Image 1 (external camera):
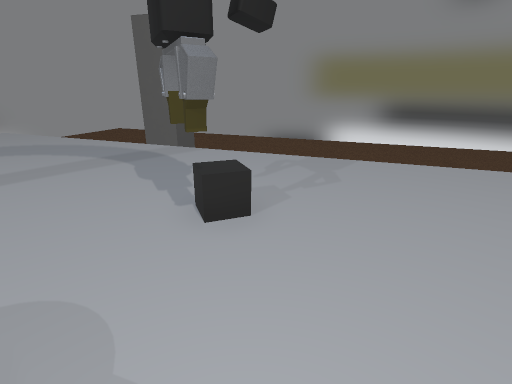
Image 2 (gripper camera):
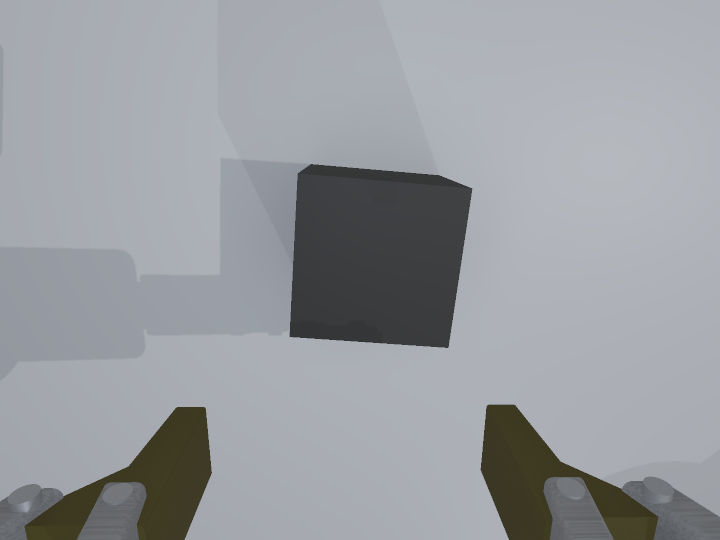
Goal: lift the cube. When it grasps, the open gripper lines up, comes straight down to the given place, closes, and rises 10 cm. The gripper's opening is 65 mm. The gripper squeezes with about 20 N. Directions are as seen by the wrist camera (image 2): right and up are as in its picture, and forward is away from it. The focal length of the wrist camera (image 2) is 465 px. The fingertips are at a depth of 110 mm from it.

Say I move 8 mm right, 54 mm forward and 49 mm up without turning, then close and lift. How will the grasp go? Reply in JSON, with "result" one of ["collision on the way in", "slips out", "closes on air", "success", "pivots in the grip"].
{"result": "success"}
